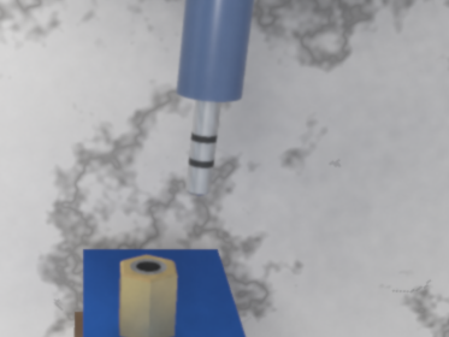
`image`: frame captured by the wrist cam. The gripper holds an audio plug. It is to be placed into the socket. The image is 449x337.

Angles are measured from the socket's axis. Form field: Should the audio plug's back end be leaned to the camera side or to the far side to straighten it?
The back end should be leaned 3° to the camera side.
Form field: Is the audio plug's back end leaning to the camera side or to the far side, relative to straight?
The back end leans 3° to the far side.
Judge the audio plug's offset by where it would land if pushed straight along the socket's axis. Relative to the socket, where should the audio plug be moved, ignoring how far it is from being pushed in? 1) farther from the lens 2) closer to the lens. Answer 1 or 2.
1
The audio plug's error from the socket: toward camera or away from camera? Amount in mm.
Toward camera, 7.1 mm.
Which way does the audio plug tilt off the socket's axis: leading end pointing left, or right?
Left
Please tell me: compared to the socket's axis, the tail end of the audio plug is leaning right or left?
Right
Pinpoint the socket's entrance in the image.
(148, 266)
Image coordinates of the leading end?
(197, 193)
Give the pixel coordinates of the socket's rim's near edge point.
(147, 272)
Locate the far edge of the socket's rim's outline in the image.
(149, 261)
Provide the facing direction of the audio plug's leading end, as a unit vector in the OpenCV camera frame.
[-0.06, 0.91, 0.40]
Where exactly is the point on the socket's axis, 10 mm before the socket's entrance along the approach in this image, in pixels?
(150, 206)
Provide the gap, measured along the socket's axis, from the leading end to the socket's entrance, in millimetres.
15.1
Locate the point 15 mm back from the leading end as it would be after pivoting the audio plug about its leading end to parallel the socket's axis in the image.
(204, 87)
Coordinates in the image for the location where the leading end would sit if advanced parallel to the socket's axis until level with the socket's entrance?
(192, 289)
